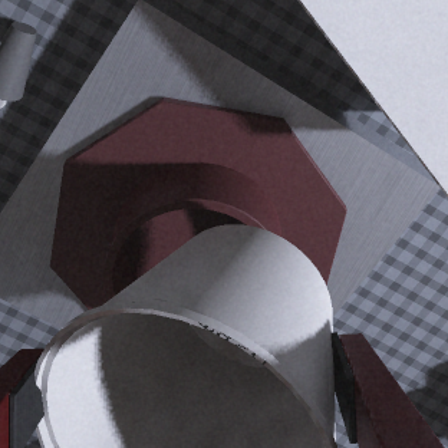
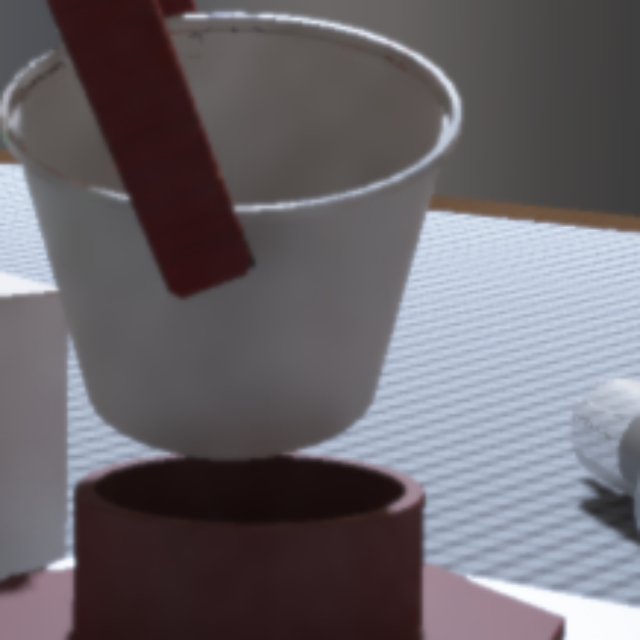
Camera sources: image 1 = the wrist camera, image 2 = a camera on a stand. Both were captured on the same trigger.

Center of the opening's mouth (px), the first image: (194,280)
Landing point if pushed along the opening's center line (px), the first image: (249,268)
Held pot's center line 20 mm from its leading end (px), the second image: (231,268)
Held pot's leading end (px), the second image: (232,383)
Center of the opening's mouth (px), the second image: (250,487)
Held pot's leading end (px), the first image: (250,298)
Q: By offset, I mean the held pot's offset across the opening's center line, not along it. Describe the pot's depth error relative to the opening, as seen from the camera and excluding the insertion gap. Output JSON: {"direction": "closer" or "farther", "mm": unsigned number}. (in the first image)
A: {"direction": "closer", "mm": 4}
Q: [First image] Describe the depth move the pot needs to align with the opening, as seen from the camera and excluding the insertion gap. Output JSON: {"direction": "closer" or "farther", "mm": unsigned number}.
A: {"direction": "farther", "mm": 4}
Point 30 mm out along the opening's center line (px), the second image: (253,288)
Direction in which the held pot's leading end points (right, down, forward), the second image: [-0.03, 0.89, 0.46]
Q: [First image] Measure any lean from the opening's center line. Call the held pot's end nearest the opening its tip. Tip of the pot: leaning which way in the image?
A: Right
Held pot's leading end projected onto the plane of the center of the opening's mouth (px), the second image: (230,463)
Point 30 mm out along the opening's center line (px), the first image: (186,362)
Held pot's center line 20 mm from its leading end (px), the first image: (223,353)
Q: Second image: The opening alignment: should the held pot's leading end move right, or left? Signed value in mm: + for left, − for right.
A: -3
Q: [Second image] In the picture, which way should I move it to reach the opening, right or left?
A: right
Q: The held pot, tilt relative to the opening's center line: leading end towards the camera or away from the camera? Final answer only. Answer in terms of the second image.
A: Away
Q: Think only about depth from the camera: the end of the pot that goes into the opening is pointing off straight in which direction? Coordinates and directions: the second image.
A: Away from the camera
